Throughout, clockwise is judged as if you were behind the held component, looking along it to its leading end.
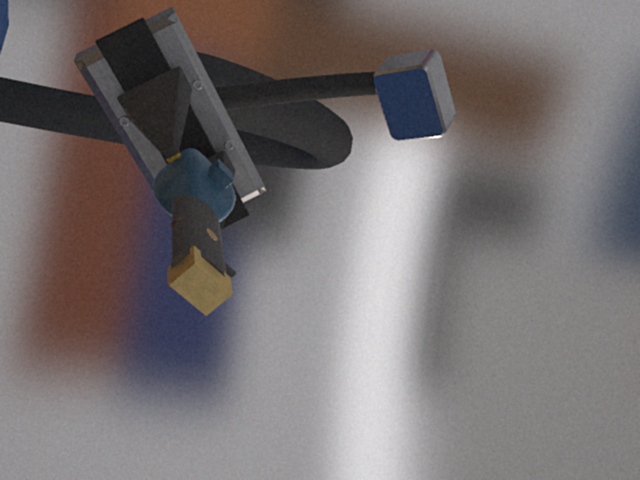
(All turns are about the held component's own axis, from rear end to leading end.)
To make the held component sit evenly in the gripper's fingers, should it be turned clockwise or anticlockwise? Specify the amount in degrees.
16° anticlockwise
